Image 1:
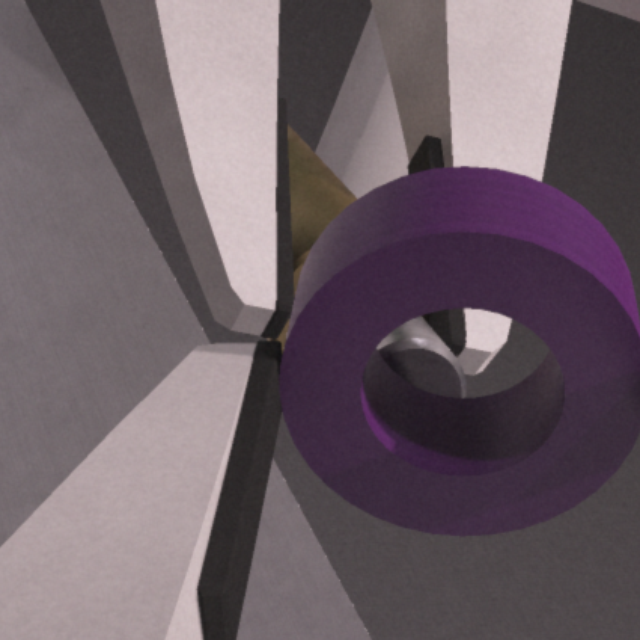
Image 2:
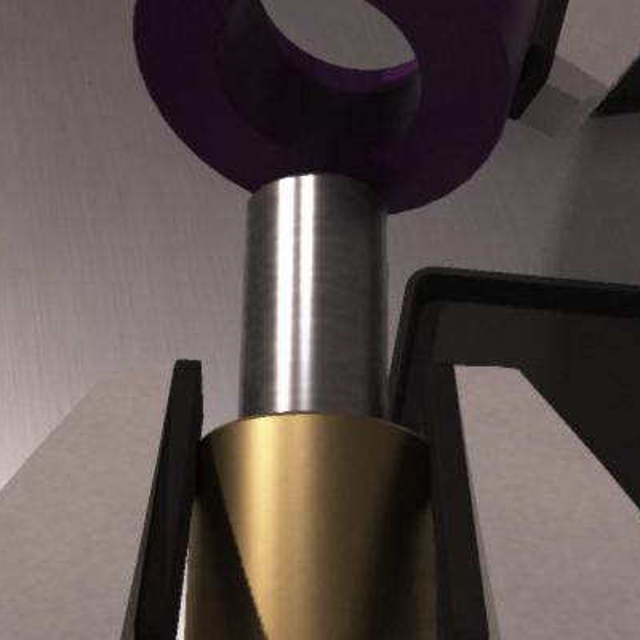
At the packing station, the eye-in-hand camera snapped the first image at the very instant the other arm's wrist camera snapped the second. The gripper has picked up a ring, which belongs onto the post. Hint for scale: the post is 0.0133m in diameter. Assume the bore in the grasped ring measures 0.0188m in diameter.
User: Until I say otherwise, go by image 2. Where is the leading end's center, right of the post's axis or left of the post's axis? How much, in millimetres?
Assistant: 0 mm
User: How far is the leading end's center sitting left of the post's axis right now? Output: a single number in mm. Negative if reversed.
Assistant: 0
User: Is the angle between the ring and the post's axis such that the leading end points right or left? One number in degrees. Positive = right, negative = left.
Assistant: -15
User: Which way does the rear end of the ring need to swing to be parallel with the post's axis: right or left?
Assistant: left
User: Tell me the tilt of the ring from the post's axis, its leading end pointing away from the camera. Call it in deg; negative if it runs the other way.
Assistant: -16
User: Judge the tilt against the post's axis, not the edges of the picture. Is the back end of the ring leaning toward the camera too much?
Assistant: No
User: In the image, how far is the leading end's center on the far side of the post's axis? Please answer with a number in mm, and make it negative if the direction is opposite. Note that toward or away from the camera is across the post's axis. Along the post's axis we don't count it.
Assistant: -11
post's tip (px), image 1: x=410, y=398
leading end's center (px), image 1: x=463, y=321
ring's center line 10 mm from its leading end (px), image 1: x=462, y=377
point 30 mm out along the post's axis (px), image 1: x=508, y=536
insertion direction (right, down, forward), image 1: [-0.26, -0.41, 0.88]
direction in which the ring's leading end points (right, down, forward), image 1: [0.07, -0.58, 0.81]
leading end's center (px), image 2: x=315, y=75
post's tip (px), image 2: x=315, y=204
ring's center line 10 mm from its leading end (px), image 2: x=344, y=6
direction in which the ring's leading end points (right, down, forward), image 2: [-0.30, 0.77, -0.57]
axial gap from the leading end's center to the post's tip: 6 mm
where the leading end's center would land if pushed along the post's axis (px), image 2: x=314, y=137
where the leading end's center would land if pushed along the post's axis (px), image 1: x=443, y=299
